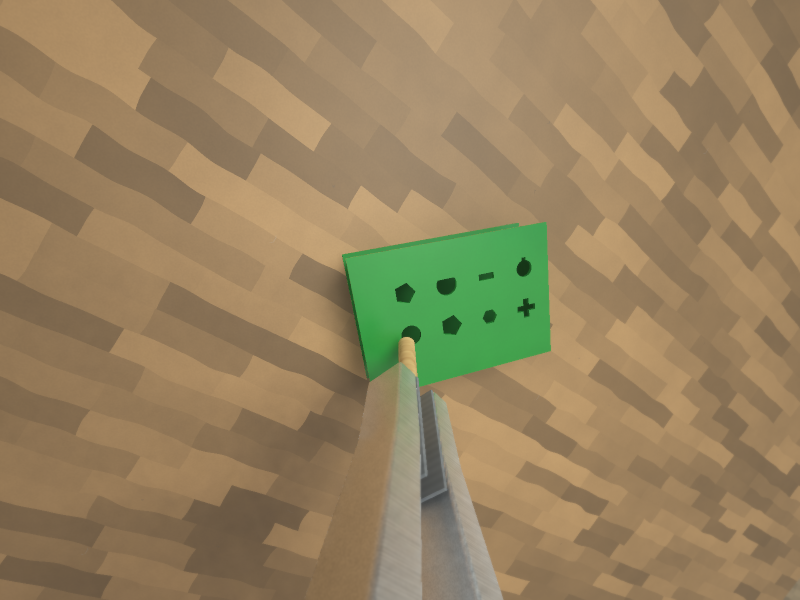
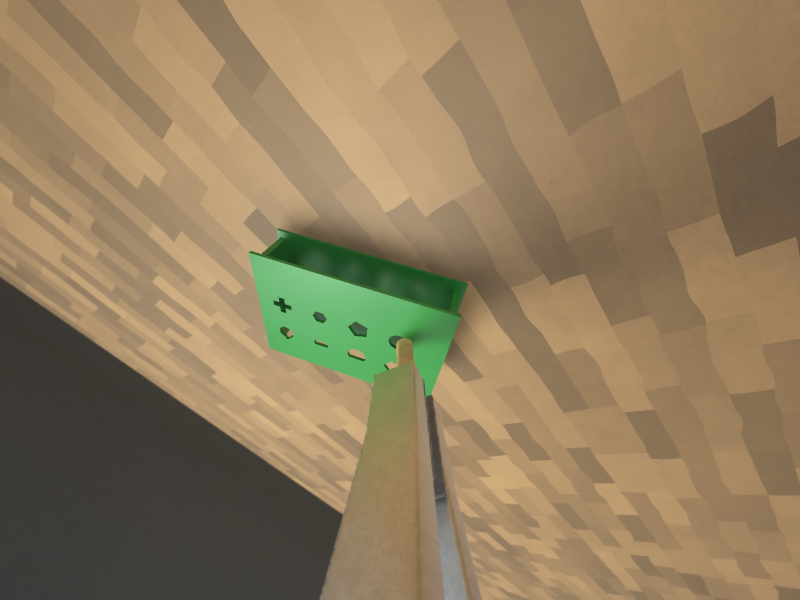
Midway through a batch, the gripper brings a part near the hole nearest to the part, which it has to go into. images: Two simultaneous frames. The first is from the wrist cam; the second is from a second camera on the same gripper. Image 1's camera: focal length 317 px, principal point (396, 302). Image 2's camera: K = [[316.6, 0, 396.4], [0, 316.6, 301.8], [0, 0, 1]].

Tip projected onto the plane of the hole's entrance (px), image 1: (405, 341)
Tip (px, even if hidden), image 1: (406, 342)
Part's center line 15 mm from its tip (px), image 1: (407, 363)
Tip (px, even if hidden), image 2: (404, 343)

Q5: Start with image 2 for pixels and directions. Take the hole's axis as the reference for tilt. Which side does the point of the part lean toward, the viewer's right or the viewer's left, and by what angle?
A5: The viewer's left, 13.6°

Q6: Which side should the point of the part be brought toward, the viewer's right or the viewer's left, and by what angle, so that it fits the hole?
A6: The viewer's right, 13.6°
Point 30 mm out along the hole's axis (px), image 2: (377, 394)

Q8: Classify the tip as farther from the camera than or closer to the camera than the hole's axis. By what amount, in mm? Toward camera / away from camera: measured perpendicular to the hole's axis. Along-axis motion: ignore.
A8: Closer, 2.7 mm

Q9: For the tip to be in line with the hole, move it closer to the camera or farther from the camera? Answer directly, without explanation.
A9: Farther
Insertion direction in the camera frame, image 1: [-0.23, -0.22, 0.95]
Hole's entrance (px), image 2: (398, 342)

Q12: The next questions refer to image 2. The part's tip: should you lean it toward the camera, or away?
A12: toward

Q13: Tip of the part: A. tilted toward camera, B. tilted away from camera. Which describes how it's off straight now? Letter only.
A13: B
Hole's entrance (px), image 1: (411, 335)
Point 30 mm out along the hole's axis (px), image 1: (432, 360)
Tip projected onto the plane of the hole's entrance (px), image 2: (405, 341)
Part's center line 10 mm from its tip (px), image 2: (405, 356)

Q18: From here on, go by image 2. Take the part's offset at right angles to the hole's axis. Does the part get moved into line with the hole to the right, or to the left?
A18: left

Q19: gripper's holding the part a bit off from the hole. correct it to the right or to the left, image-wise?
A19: to the left

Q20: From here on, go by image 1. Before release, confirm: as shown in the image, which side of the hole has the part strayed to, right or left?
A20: Left

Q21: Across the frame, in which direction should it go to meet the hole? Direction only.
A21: right
